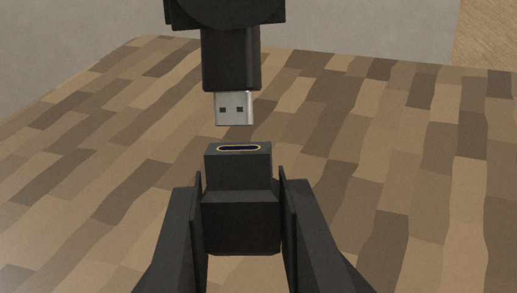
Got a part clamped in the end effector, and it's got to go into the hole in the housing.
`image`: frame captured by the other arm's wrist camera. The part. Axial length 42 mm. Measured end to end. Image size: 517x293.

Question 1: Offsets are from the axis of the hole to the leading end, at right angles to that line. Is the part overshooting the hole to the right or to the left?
left
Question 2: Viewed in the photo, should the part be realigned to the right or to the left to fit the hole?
Right
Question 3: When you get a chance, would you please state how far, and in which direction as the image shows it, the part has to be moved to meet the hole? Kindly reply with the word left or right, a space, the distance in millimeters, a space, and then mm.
right 0.7 mm
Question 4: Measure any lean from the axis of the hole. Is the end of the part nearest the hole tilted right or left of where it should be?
left
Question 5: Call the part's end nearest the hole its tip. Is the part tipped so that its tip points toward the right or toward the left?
Its tip points toward the left.
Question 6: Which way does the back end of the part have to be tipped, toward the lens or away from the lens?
Toward the lens
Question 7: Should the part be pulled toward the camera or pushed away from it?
pushed
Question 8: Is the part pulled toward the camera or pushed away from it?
pulled
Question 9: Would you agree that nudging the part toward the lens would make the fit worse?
Yes
